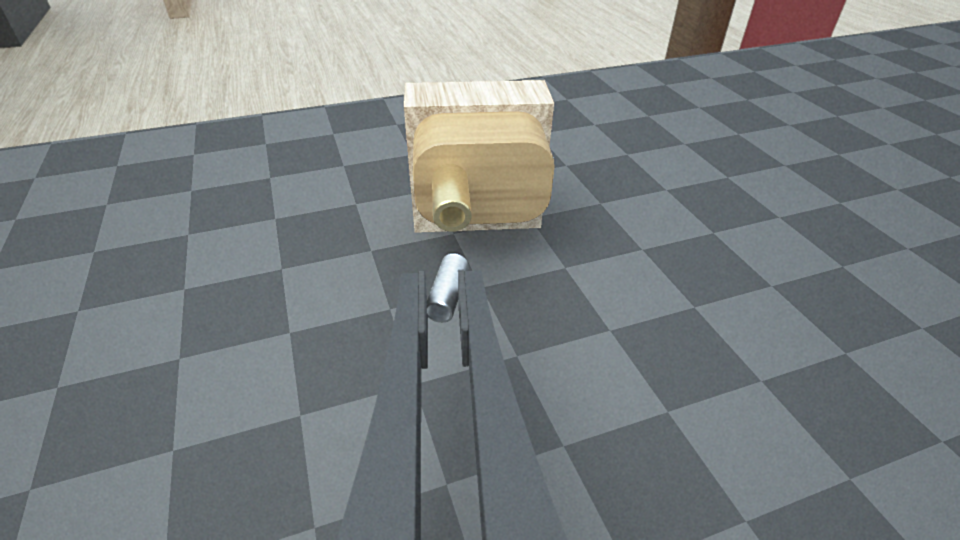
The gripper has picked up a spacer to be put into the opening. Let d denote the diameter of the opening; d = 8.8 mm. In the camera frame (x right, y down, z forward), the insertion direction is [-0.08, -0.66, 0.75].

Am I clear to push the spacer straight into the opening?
Not yet. Tilt the spacer's rear end 15° right, pivoting on its tip. Then guide it straight in.
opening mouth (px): (452, 216)
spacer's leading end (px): (455, 264)
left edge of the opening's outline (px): (439, 217)
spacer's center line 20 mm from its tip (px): (439, 309)
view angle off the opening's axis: 36°
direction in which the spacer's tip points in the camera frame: [0.19, -0.64, 0.74]
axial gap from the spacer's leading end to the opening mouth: 25 mm
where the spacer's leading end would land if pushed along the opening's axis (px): (452, 217)
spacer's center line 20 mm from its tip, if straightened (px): (458, 310)
